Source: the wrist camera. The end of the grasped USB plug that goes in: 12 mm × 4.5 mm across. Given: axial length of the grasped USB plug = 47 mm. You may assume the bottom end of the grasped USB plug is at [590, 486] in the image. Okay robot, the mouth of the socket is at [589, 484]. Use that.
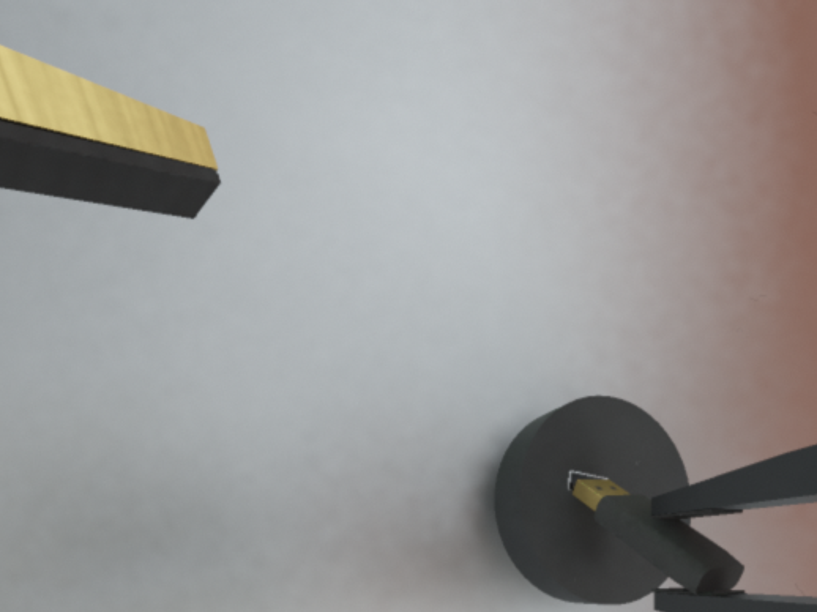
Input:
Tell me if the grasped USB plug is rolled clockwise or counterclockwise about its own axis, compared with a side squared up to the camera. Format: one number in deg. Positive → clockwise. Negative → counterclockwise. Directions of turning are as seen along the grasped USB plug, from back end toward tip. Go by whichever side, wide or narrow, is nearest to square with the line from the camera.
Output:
-25
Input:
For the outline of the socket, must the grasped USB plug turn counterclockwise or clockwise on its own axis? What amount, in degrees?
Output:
Clockwise, 8 degrees
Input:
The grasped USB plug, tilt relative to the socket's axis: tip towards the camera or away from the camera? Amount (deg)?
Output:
Towards, 2 degrees
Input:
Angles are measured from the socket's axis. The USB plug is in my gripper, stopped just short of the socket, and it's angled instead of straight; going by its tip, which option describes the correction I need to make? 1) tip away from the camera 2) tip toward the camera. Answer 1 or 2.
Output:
1
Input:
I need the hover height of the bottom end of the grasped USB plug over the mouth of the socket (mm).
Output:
2.1 mm
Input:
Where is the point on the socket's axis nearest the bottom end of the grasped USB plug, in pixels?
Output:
[593, 483]
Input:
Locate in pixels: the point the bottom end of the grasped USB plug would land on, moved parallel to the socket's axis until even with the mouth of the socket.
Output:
[586, 487]
